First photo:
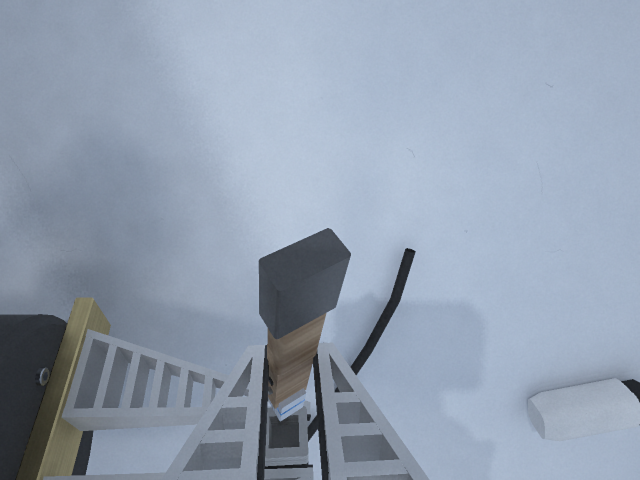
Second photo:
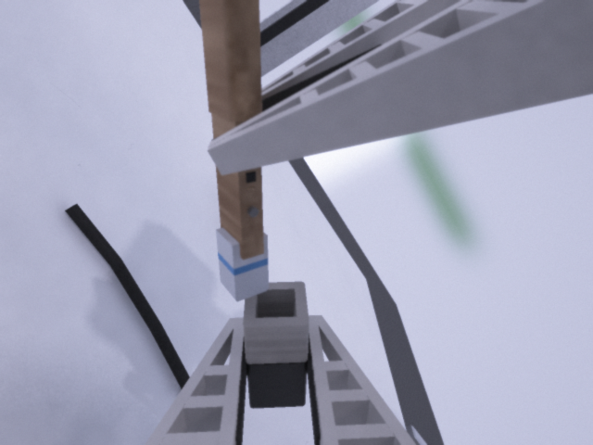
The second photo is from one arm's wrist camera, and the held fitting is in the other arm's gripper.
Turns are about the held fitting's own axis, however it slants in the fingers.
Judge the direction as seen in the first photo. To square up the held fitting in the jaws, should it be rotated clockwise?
Yes

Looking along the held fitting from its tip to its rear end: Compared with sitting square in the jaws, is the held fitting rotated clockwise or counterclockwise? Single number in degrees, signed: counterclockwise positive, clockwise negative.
-30
